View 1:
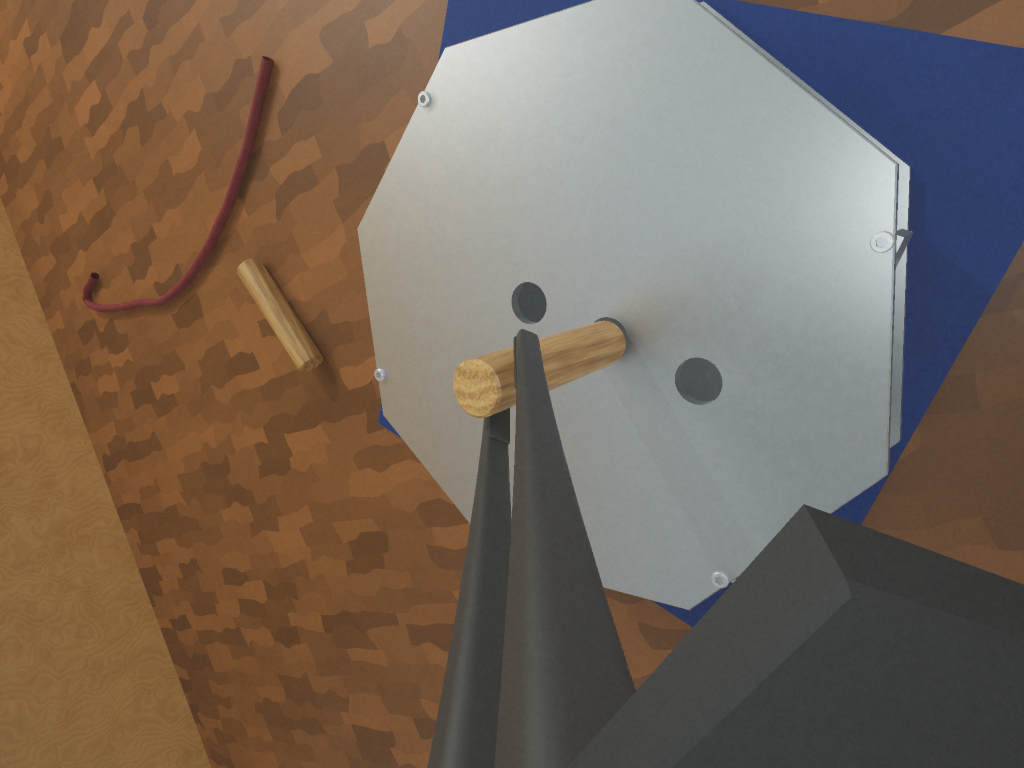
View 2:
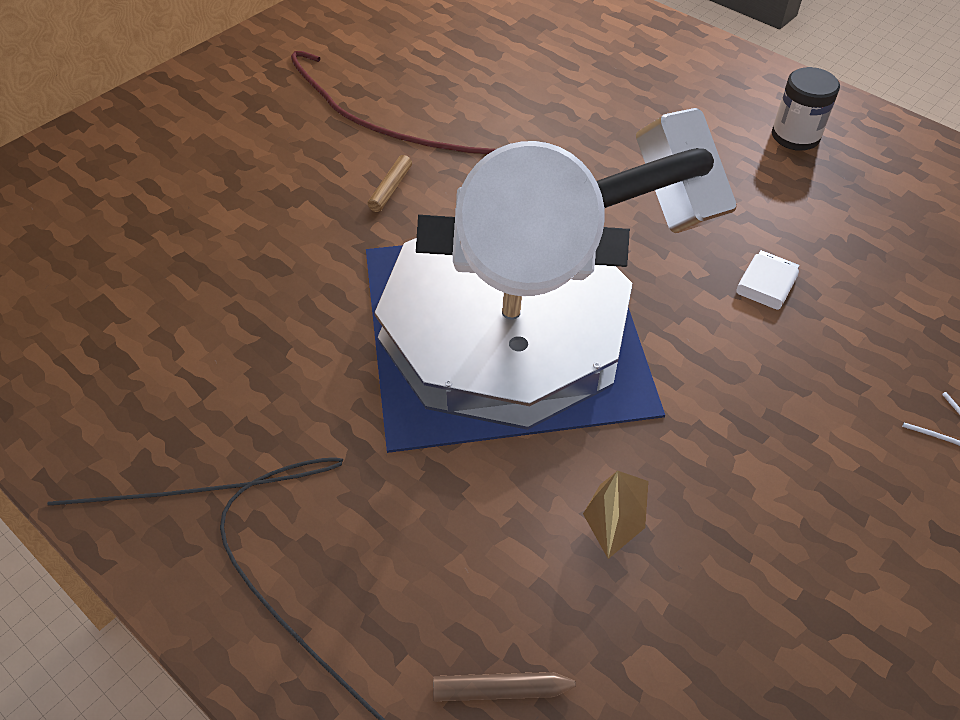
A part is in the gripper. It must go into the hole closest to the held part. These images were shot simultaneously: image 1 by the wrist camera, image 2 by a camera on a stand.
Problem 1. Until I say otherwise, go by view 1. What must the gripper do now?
Move the part 1 mm toward the top of the picture. Then guide it straight in.
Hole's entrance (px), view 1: x=607, y=339
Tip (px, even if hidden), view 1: x=605, y=342
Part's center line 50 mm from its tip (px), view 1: x=514, y=375
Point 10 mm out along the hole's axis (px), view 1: x=592, y=345
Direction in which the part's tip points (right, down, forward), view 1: [0.56, -0.20, 0.80]
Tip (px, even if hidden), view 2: x=511, y=310
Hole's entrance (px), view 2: x=511, y=312
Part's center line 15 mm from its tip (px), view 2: x=512, y=297
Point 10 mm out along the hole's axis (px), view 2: x=511, y=303
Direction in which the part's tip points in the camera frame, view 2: [-0.04, 0.62, 0.79]
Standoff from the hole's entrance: 3 mm
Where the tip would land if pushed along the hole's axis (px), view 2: x=511, y=313
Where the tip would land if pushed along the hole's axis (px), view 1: x=609, y=341

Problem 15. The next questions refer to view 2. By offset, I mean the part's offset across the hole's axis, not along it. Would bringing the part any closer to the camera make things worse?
Yes

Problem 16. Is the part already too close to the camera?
Yes
